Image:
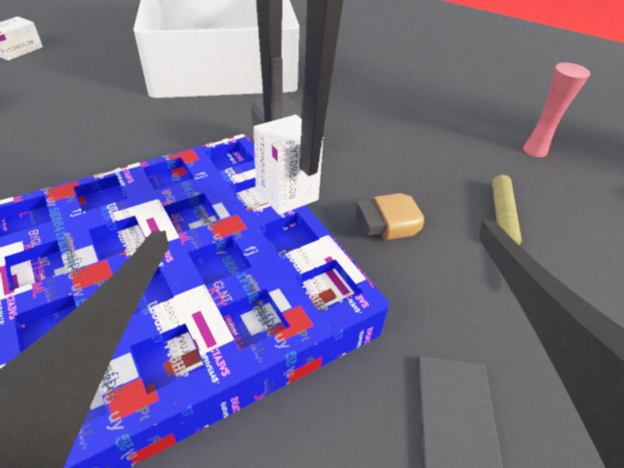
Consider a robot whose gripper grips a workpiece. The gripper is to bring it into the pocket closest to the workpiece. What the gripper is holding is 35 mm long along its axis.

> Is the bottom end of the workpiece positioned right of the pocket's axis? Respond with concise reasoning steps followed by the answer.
Tip at x=286, y=194, pocket at x=288, y=233
Gap along the axis ≈ 22.1 mm
Pushed straight in, it lands at x=286, y=226
Its miss has a component of 2.4 px left
Scale that way ≈ 1.91 px/mm
Offset = 2.4 / 1.91 = 1.3 mm
Final answer: no

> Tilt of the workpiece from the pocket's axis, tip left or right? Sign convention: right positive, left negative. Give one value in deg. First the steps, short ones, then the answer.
Tip at x=286, y=194
30 mm back along its center line: x=287, y=141
If it were straight, that would be at x=287, y=143
The difference has a component of 0.7 px right
At about 2.24 px/mm, that's 0.7 / 2.24 = 0.3 mm
Its rear end leans asin(0.3 / 30) = 1° that way, so its tip points left
Final answer: -1

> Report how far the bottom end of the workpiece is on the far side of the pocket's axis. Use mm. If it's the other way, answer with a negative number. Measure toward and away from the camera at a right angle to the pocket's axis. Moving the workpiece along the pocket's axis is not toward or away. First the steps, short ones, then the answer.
Tip at x=286, y=194, pocket at x=288, y=233
Gap along the axis ≈ 22.1 mm
Pushed straight in, it lands at x=286, y=226
Its miss has a component of 6.6 px farther from the camera
Scale that way ≈ 1.35 px/mm
Offset = 6.6 / 1.35 = 4.9 mm
Final answer: +4.9

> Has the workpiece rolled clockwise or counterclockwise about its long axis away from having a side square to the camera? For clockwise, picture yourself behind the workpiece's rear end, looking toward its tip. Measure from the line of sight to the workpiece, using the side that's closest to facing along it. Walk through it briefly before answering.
Across its tip, its midline runs from x=267, y=201 to x=305, y=187
Square to the camera, that would run from x=264, y=193 to x=309, y=195
So it's rolled about 32° counterclockwise
Final answer: counterclockwise

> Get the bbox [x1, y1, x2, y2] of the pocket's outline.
[258, 212, 320, 256]

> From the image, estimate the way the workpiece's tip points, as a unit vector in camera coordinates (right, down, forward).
[-0.05, 0.73, 0.68]

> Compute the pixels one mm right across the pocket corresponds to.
1.9
